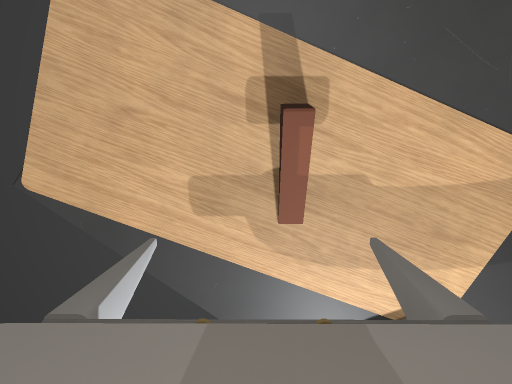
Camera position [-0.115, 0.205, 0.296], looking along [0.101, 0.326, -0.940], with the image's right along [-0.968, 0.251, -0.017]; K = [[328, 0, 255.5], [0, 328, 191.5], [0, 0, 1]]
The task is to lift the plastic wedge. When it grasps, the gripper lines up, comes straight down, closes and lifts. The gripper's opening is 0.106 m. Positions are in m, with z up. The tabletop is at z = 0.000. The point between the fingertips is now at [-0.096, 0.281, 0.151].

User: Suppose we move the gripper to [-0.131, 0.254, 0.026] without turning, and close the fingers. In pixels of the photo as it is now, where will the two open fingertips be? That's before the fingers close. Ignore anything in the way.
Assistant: [231, 130] and [360, 129]

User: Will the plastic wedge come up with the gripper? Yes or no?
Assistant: Yes
